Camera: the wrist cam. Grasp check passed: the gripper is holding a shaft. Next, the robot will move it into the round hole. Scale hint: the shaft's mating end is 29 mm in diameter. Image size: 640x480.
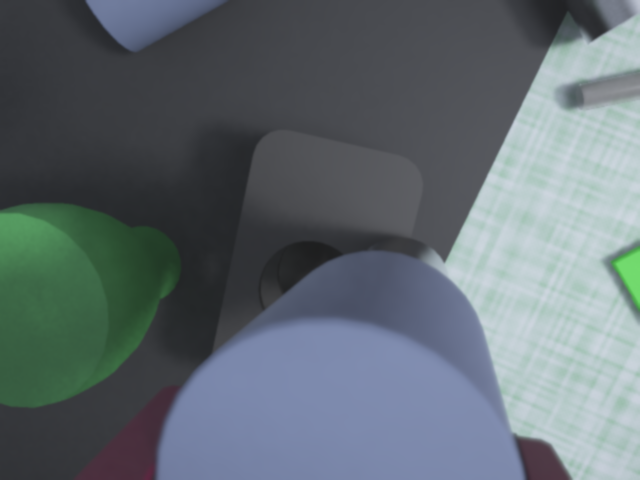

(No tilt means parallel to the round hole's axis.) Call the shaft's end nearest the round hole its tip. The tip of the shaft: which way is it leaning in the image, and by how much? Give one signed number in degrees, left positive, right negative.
-4°
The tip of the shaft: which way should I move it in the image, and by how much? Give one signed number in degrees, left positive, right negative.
4°
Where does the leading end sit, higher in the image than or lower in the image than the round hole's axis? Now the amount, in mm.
4 mm higher
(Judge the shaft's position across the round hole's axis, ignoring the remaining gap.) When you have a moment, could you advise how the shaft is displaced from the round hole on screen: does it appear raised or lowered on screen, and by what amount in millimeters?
Raised, 4 mm
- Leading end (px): (400, 284)
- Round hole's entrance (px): (309, 292)
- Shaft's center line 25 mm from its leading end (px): (394, 304)
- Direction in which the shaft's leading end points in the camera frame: [0.20, -0.12, 0.97]
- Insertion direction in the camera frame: [0.14, -0.12, 0.98]
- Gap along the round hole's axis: 3 mm
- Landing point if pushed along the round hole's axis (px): (400, 282)
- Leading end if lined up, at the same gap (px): (307, 294)
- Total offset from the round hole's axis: 29 mm
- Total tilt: 4°
